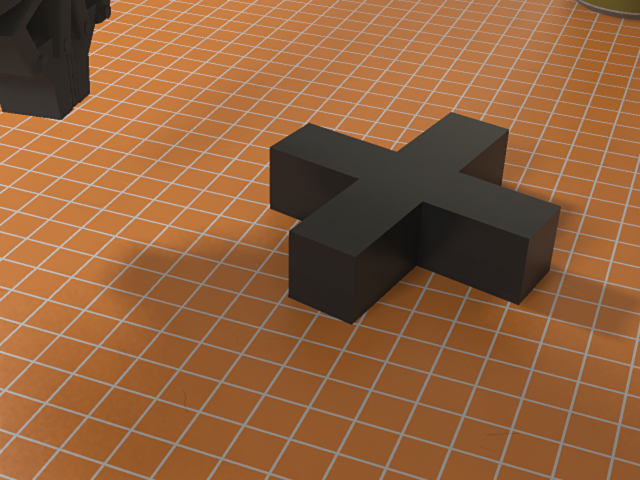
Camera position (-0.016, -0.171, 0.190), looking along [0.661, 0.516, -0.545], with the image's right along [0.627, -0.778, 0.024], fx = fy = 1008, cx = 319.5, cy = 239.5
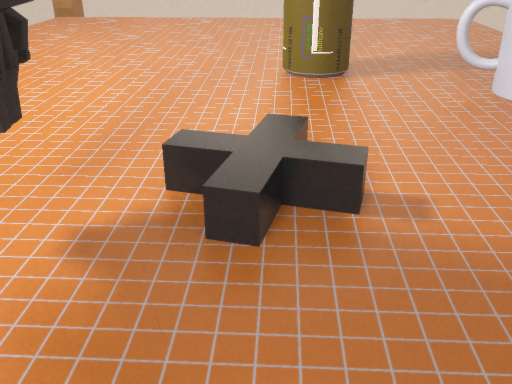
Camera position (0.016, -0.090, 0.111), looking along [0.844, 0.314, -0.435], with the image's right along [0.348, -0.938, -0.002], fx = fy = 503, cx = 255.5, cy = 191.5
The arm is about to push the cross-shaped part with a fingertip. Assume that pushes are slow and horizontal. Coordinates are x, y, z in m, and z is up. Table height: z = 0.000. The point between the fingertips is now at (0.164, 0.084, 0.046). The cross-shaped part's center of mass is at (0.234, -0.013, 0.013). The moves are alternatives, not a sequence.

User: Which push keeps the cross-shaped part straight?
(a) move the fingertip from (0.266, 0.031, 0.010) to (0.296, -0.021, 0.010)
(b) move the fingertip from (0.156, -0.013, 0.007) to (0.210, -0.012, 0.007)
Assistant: (b)

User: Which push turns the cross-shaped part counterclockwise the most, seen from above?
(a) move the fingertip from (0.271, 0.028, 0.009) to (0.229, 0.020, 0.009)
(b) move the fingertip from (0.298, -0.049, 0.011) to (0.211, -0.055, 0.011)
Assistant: (a)

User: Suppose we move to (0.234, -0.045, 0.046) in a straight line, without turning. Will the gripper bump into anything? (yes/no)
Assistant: no
